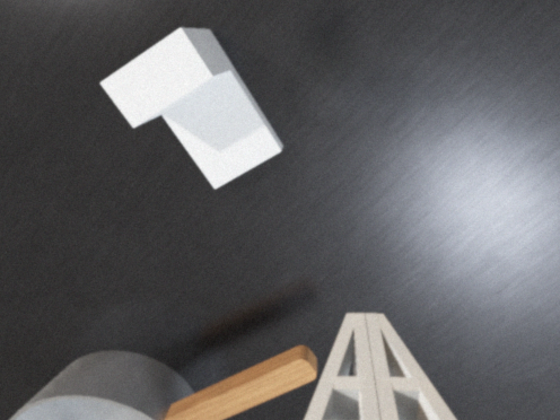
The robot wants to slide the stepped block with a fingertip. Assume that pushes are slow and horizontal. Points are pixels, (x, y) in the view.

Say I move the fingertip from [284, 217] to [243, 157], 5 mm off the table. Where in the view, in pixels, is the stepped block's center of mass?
[193, 96]

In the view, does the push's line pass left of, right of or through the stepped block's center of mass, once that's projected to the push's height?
Through it

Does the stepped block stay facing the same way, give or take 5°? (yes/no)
yes
